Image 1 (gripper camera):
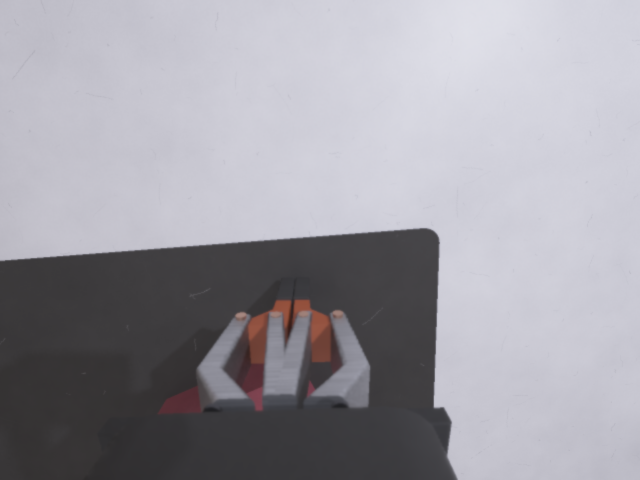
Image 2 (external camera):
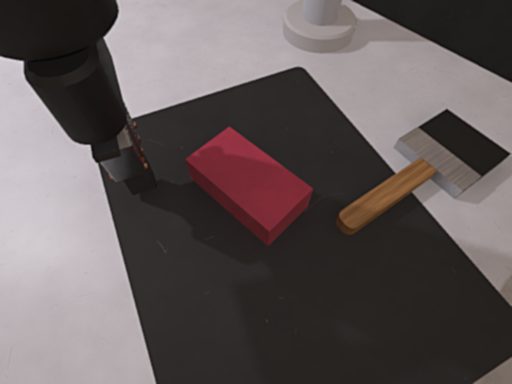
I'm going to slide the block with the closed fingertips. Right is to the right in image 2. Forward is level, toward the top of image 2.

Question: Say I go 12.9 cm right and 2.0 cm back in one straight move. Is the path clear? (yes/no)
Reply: no
